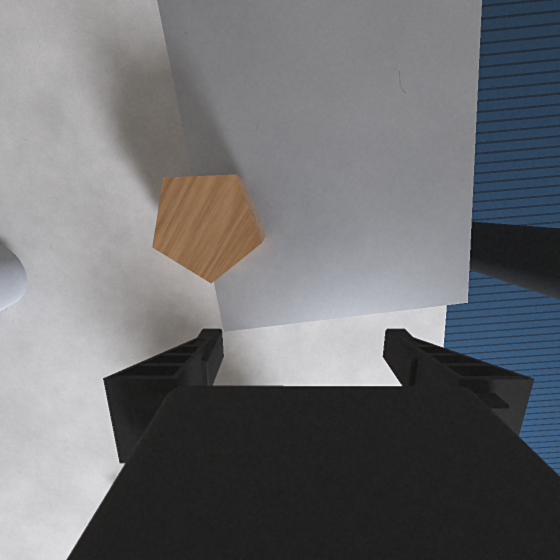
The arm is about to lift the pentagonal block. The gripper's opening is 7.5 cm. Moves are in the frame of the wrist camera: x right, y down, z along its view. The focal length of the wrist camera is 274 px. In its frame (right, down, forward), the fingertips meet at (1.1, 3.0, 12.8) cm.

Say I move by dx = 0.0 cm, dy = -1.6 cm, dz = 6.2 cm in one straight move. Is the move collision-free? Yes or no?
Yes

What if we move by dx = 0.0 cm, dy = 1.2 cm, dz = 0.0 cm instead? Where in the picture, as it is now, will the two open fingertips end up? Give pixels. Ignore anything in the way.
(223, 369) and (383, 369)

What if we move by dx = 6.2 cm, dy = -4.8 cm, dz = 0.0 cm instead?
(356, 241) and (517, 240)

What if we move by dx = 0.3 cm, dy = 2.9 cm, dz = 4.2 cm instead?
(242, 374) and (363, 374)

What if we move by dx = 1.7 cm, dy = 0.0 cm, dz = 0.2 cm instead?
(259, 342) and (417, 342)

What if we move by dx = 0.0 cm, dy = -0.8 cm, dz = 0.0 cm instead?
(223, 325) and (383, 325)

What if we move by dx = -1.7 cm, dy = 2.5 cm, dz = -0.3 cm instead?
(185, 399) and (350, 400)

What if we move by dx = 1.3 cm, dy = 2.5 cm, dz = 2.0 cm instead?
(255, 380) and (394, 380)

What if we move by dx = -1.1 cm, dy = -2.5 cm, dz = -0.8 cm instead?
(194, 291) and (365, 291)
